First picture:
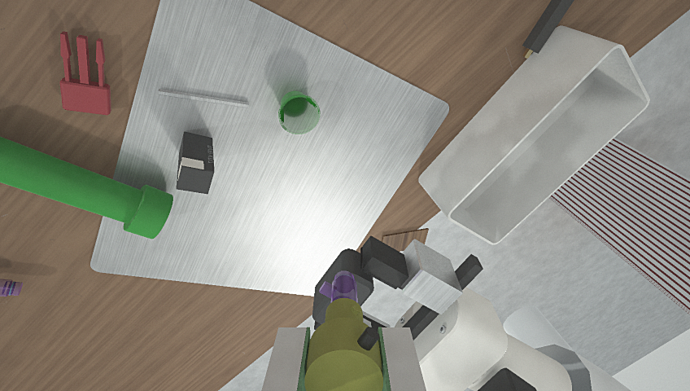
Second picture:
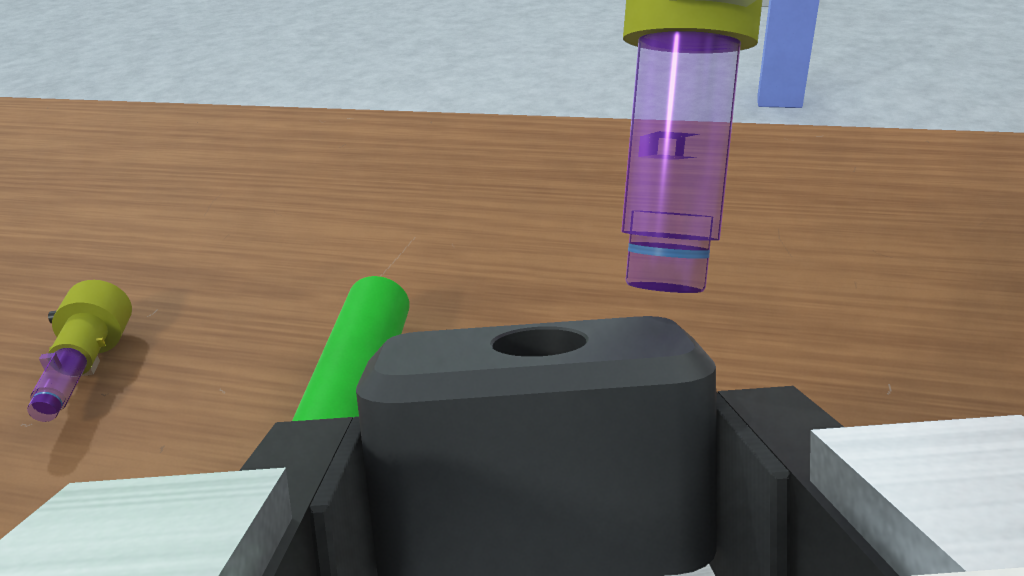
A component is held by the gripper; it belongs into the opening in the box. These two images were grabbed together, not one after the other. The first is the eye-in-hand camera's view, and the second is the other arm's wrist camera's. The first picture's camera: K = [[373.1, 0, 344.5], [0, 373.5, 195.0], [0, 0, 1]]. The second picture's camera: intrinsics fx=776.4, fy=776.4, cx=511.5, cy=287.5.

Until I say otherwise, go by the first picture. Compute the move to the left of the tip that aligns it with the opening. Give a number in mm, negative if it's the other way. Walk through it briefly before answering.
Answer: Tip at (344, 279), opening at (342, 303)
Gap along the axis ≈ 3.3 mm
Pushed straight in, it lands at (344, 275)
Its miss has a component of 2.3 px to the right
Scale that way ≈ 1.75 px/mm
Offset = 2.3 / 1.75 = 1.3 mm
Final answer: 1.3

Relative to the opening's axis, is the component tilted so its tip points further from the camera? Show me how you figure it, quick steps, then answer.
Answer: Tip at (344, 279)
50 mm back along its center line: (344, 338)
If it were straight, that would be at (345, 353)
The difference has a component of 14.0 px nearer to the camera
At about 1.68 px/mm, that's 14.0 / 1.68 = 8.3 mm
Its rear end leans asin(8.3 / 50) = 10° that way, so its tip points further from the camera
Final answer: Yes

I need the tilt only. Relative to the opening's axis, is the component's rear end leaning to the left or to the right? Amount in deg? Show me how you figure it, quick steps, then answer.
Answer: Tip at (344, 279)
50 mm back along its center line: (344, 338)
If it were straight, that would be at (345, 353)
The difference has a component of 0.9 px to the left
At about 2.34 px/mm, that's 0.9 / 2.34 = 0.4 mm
Its rear end leans asin(0.4 / 50) = 0° that way
Final answer: 0 deg

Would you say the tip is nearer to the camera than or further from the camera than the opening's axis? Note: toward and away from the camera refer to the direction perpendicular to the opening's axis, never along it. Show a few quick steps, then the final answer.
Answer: The first picture: tip at (344, 279), opening at (342, 303)
The second picture: tip at (664, 287), opening at (539, 340)
Let g be the gap along the axis, d the offset away from the first picture's camera, and s the offset to the right in the first picture
s ≈ 1.3 mm
In the first picture it looks -13.0 mm out along the axis: 0.68 g + 0.74 d = -13.0
In the second picture it looks 6.4 mm out along the axis: 0.95 g - 0.17 d - 0.25 s = 6.4
Solving: g = 3.4 mm, d = -20.7 mm
Final answer: Nearer
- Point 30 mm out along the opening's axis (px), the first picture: (342, 345)
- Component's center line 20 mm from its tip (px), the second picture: (679, 139)
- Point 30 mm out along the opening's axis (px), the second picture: (524, 94)
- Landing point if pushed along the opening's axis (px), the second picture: (665, 310)

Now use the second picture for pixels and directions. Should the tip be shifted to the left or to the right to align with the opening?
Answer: Left

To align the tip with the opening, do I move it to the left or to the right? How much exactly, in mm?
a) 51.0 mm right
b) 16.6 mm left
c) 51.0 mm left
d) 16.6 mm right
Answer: b
